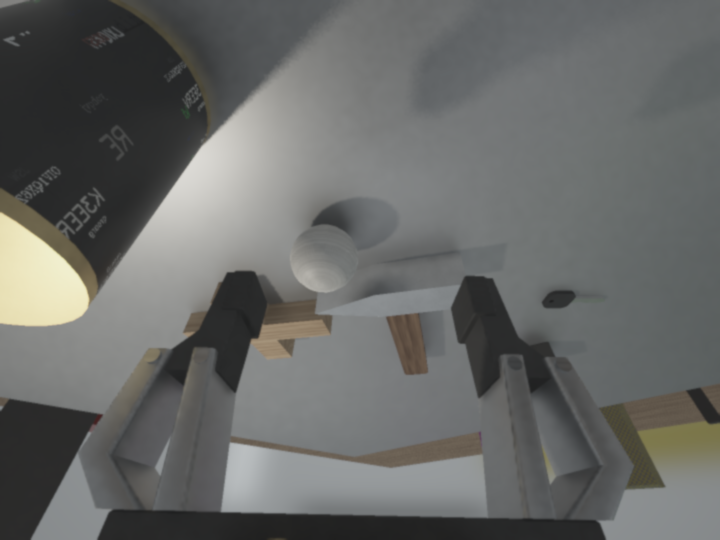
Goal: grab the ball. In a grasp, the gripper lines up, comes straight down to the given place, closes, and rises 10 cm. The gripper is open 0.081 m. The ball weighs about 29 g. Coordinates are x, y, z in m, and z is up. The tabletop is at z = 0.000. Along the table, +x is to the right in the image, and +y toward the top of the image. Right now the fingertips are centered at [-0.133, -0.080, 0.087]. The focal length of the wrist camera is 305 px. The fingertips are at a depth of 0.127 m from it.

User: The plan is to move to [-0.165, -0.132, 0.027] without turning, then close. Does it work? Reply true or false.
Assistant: true

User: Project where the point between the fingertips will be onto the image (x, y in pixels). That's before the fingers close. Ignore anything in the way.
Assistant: [312, 264]

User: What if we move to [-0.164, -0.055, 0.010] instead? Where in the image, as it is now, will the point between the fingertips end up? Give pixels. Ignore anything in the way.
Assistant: [301, 140]

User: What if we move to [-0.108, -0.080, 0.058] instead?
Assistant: [412, 243]
